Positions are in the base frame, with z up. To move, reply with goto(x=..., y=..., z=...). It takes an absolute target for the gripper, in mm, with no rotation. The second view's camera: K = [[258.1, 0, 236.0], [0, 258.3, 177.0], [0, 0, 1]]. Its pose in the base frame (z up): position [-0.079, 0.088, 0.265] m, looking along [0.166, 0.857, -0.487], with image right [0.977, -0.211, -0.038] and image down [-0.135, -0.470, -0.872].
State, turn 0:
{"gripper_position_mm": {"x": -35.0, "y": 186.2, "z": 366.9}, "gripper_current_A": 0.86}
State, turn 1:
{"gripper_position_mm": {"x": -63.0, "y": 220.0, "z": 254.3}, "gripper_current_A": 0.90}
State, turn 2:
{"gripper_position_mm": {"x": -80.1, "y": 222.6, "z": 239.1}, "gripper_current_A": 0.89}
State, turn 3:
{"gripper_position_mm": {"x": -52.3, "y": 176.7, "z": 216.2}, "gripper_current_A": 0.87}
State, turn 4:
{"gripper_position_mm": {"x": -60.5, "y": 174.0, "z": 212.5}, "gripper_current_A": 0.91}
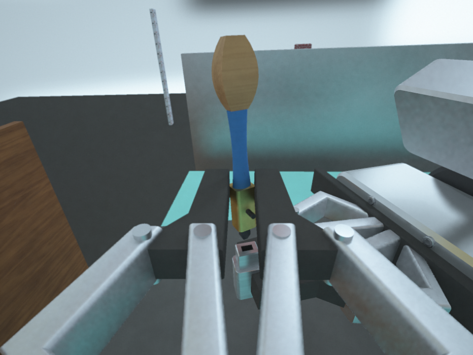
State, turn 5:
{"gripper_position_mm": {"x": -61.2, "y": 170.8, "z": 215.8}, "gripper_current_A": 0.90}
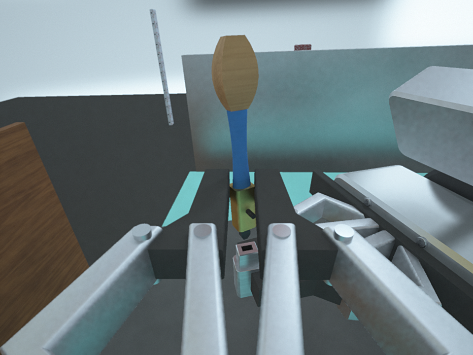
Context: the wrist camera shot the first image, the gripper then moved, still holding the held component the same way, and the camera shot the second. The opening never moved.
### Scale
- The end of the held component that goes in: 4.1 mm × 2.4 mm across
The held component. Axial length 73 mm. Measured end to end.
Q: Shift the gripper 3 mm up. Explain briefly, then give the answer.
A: Now at {"x": -61.2, "y": 170.8, "z": 215.8}
Move by {"x": 0.0, "y": 0.0, "z": 3.0}
x: -61.2 + 0.0 = -61.2
y: 170.8 + 0.0 = 170.8
z: 215.8 + 3.0 = 218.8
Answer: goto(x=-61.2, y=170.8, z=218.8)
